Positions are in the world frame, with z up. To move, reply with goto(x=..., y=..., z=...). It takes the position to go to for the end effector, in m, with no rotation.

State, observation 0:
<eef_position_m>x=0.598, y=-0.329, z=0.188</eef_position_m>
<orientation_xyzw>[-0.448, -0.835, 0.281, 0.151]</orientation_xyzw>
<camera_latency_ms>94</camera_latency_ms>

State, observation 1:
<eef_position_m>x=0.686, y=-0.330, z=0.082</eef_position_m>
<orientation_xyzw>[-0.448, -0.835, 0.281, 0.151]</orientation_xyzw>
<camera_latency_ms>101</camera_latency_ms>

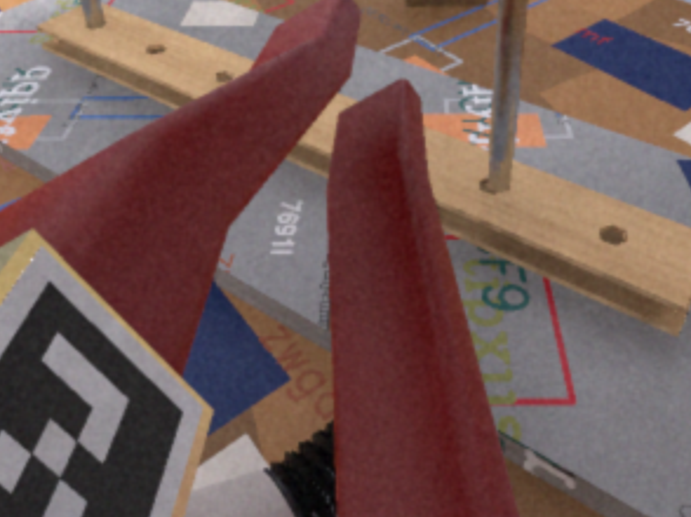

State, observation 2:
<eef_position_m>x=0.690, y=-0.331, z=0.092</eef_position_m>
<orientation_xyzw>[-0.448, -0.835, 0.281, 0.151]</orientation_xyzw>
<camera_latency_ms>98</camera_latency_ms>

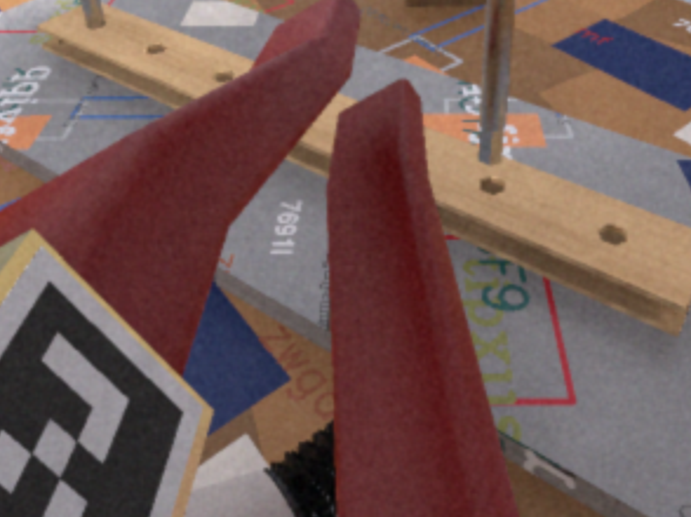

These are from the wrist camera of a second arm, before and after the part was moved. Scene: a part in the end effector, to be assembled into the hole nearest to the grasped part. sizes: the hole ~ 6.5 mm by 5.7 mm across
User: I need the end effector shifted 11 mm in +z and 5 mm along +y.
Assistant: goto(x=0.690, y=-0.326, z=0.103)
